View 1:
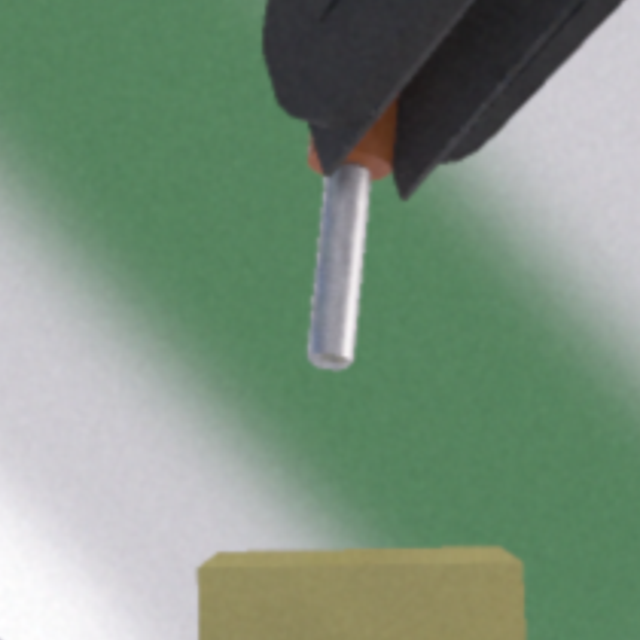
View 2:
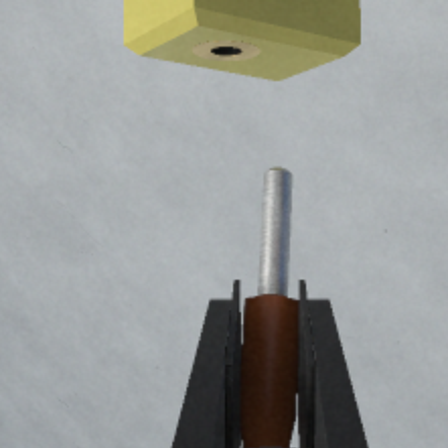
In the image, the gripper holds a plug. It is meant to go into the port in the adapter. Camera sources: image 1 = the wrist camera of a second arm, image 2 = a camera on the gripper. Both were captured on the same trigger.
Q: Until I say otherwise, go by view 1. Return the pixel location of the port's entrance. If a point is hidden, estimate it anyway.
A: [392, 564]

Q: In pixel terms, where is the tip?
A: [329, 365]

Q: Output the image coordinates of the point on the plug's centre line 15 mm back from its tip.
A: [345, 199]

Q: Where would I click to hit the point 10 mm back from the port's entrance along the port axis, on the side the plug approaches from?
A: [389, 455]

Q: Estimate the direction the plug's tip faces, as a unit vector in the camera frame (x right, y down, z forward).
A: [-0.09, 0.99, -0.08]

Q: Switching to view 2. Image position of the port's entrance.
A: [226, 50]

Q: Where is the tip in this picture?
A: [278, 170]

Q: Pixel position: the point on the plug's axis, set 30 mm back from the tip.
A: [268, 393]

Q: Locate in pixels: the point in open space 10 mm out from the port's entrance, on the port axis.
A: [226, 122]

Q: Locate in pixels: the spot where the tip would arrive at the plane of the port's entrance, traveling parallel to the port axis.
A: [277, 49]

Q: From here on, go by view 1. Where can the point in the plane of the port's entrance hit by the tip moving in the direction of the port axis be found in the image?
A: [333, 554]

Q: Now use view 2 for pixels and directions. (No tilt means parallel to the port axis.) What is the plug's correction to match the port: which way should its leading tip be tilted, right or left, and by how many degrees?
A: Left, 3 degrees

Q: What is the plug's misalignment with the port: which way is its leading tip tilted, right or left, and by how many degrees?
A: Right, 3 degrees

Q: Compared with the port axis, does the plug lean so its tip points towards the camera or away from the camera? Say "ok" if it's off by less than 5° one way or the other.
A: Away

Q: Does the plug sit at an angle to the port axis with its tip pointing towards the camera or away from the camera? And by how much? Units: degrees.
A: Away, 8°

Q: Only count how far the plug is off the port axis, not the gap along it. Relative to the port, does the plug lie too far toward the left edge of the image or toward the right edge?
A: It lies too far toward the right edge.

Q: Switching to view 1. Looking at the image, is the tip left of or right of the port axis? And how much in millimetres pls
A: Left, 5.1 mm

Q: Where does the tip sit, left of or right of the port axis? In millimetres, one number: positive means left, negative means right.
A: 5.1
